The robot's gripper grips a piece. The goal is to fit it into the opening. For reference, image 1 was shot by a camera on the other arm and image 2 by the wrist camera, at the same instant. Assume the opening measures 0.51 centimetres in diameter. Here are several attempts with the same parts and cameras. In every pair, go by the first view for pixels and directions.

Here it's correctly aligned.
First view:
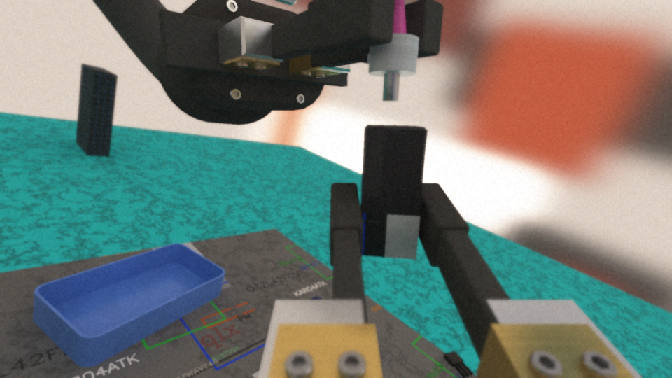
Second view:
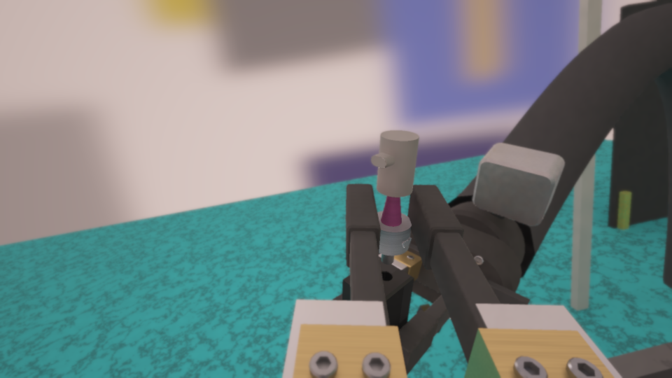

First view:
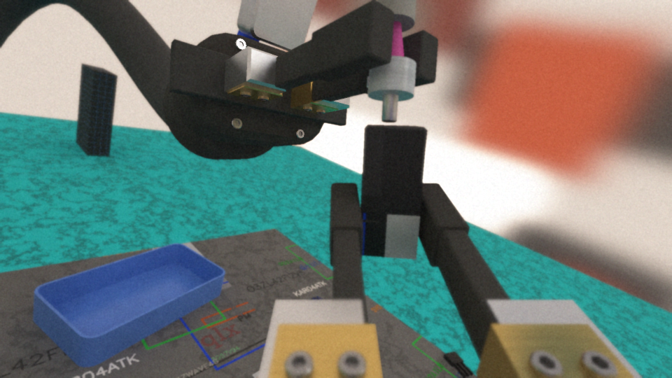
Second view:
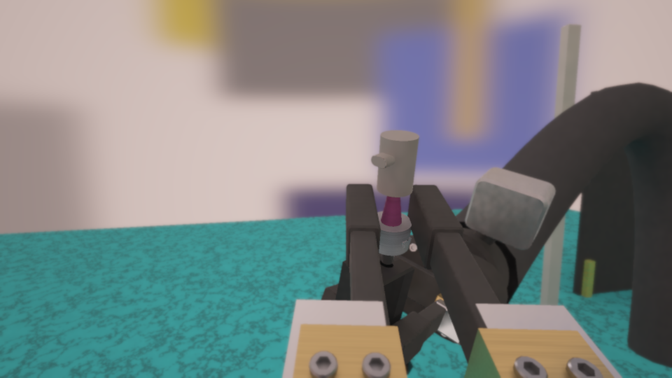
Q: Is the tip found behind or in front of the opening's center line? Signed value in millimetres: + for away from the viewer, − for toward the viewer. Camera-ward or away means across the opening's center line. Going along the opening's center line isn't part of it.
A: 0.0
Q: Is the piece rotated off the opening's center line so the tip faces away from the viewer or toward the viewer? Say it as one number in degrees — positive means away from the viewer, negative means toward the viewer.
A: -11
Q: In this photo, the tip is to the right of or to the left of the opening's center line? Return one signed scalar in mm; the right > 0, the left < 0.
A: 0.0
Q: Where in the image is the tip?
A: (389, 121)
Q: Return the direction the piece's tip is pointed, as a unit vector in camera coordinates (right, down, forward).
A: [-0.06, 1.00, 0.03]

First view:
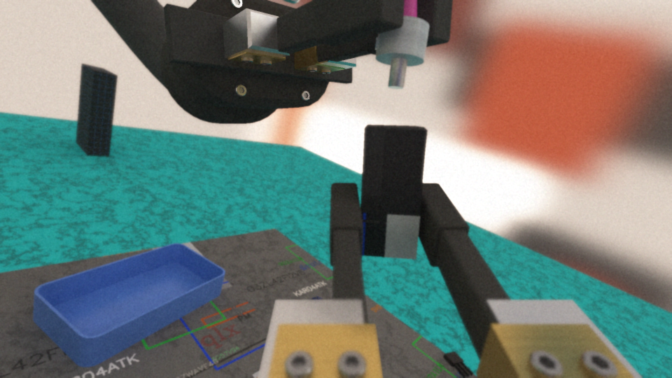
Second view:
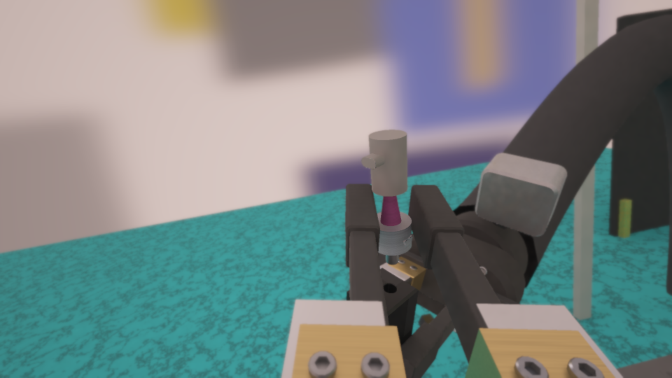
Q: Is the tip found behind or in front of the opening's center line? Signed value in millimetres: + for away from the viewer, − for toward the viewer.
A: -1.4
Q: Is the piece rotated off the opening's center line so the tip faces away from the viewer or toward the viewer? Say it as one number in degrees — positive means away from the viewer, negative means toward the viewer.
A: -5
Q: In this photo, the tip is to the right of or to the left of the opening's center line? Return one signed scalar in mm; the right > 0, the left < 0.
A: 1.3
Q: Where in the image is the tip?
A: (395, 87)
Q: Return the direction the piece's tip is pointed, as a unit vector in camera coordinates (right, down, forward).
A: [-0.11, 0.98, 0.15]

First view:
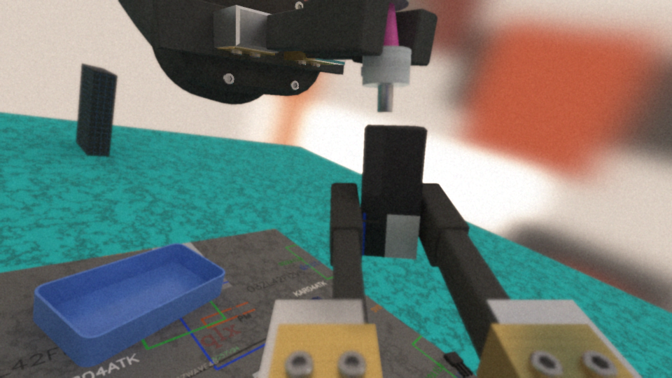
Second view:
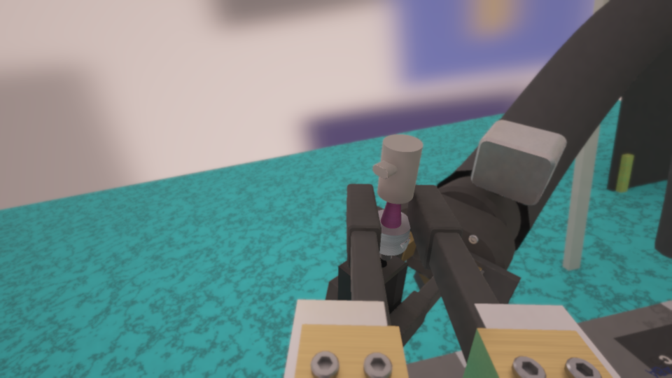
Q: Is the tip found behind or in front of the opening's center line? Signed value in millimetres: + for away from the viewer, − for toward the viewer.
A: -0.9
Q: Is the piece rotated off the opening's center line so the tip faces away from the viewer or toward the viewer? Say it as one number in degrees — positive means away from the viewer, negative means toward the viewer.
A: -1
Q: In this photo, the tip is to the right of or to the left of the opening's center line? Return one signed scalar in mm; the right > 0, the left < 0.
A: -1.4
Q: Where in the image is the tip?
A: (384, 112)
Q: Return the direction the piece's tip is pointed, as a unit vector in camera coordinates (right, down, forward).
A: [0.00, 0.98, 0.20]

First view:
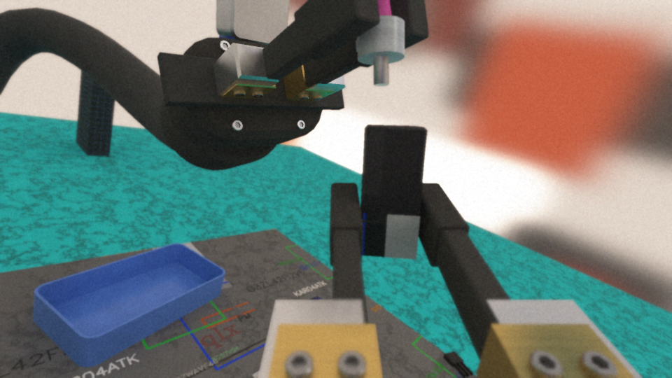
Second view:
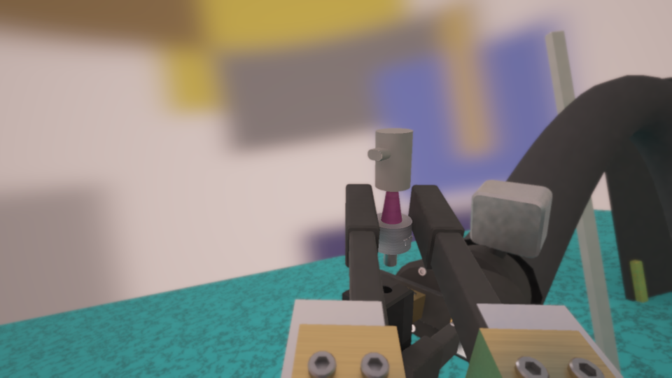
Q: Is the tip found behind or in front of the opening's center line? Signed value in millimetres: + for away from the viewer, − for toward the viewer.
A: 1.3
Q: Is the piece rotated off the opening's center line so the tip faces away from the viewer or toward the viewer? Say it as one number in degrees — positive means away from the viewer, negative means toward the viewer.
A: -5
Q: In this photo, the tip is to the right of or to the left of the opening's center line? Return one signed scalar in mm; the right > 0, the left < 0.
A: -3.0
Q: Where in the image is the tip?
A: (381, 85)
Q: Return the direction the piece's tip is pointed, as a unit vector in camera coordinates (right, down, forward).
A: [0.03, 0.99, 0.12]
